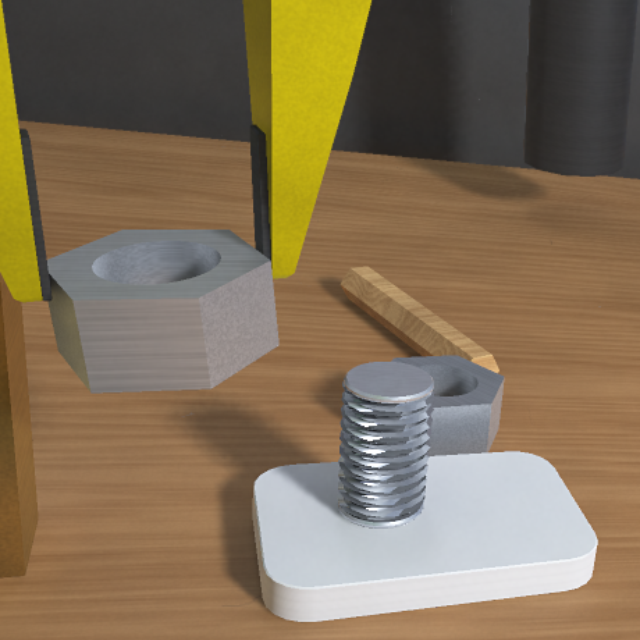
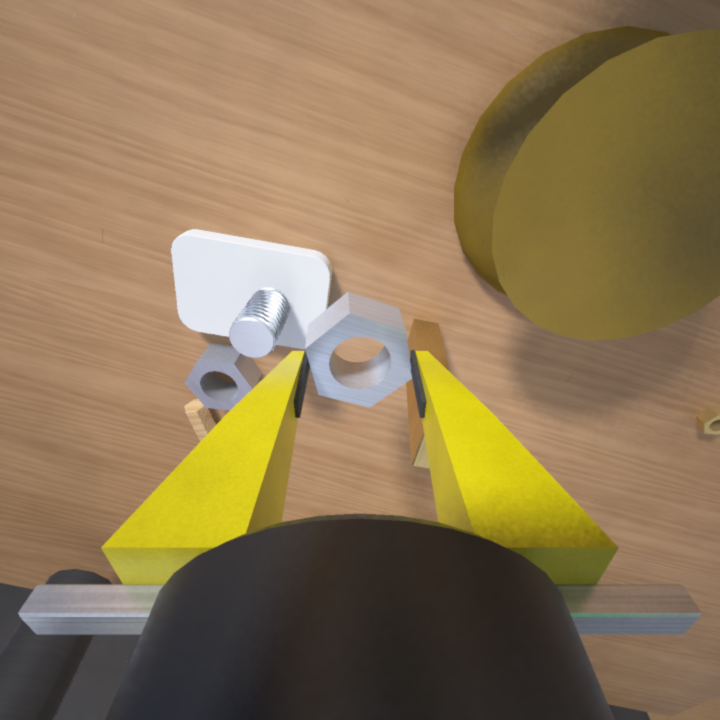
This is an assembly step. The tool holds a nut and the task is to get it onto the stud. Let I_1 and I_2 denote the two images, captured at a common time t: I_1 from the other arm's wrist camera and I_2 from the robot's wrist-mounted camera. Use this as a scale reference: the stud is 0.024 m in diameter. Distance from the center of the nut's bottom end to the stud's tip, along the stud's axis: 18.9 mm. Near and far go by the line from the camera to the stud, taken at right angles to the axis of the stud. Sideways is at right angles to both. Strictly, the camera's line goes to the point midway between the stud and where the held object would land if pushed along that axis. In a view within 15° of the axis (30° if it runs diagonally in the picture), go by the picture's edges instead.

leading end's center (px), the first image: [171, 349]
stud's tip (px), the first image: [389, 378]
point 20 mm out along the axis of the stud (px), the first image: [394, 307]
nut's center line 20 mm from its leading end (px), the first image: [158, 263]
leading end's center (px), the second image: [357, 338]
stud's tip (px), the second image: [251, 339]
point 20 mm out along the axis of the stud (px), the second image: [238, 361]
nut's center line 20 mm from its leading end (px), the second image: [360, 363]
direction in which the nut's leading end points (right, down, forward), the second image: [-0.05, -0.53, 0.85]
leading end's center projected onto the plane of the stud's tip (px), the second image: [360, 318]
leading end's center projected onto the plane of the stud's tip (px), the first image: [172, 426]

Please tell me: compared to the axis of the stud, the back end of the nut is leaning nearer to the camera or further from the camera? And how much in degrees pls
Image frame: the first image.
nearer, 3°

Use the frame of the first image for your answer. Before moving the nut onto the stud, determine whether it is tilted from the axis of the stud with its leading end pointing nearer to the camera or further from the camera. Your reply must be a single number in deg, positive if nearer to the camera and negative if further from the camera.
-3

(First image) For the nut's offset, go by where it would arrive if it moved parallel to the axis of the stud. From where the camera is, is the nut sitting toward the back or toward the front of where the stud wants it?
front

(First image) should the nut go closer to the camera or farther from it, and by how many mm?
farther from the camera, 26.8 mm

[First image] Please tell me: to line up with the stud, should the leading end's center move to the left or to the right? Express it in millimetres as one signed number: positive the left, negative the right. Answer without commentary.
-49.0

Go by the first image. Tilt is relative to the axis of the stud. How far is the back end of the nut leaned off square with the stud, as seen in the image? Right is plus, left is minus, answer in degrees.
-6°

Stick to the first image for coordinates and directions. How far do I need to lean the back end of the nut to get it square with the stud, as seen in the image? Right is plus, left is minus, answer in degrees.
6°

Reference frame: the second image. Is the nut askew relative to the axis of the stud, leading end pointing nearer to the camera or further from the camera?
further

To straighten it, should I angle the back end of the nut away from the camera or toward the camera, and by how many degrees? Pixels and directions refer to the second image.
Away from the camera, 3 degrees

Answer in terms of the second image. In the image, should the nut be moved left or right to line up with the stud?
Left

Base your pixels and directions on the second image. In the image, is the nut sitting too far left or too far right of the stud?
Right
